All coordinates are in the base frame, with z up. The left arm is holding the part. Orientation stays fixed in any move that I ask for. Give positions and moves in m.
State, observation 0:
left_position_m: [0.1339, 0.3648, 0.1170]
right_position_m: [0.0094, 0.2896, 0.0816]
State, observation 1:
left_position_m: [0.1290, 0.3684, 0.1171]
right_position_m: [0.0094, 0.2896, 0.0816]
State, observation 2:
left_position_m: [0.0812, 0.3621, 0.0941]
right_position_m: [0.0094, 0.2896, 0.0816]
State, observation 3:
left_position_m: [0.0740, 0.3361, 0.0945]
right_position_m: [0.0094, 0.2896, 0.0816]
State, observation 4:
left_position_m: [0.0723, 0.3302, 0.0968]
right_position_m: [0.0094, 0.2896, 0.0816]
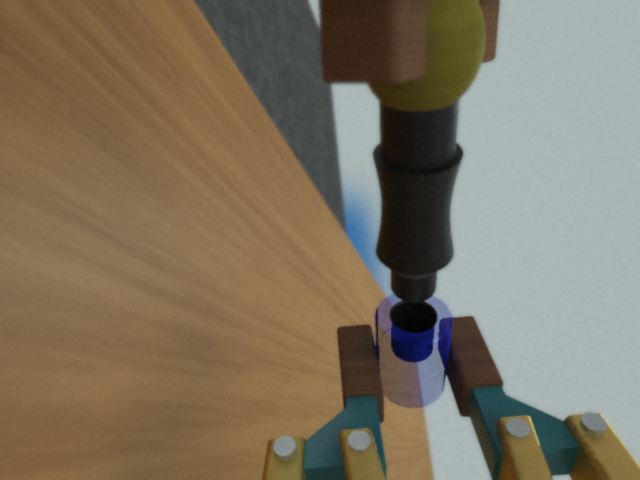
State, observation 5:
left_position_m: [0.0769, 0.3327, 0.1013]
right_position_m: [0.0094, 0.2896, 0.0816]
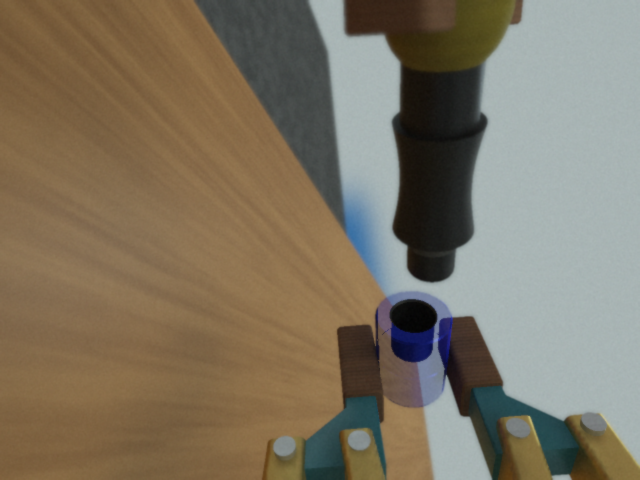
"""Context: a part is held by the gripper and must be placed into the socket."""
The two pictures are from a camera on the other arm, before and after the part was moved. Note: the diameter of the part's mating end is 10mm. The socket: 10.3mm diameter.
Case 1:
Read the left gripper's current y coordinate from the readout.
0.3327 m
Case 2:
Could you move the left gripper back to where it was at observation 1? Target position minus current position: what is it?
[0.0521, 0.0357, 0.0158]
